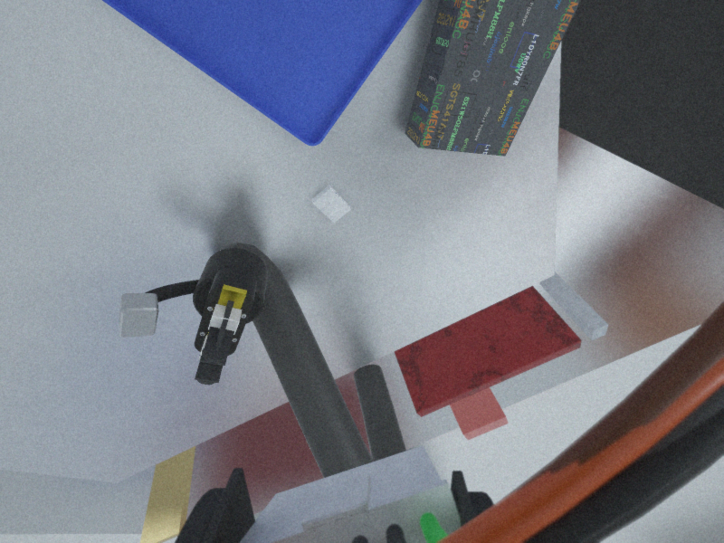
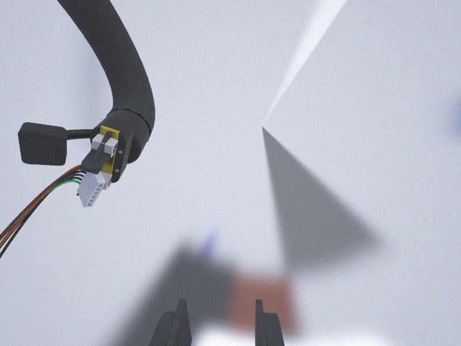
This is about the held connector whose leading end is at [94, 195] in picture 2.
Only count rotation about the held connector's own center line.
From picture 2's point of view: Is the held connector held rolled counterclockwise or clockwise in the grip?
clockwise
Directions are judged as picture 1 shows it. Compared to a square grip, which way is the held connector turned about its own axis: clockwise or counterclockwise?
counterclockwise
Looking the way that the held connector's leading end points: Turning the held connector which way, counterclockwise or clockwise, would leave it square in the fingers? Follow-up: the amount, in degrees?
clockwise, 17 deg
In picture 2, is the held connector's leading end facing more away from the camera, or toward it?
toward
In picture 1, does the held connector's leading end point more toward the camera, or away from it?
away
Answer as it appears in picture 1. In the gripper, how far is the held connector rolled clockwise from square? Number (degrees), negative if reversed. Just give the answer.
-17
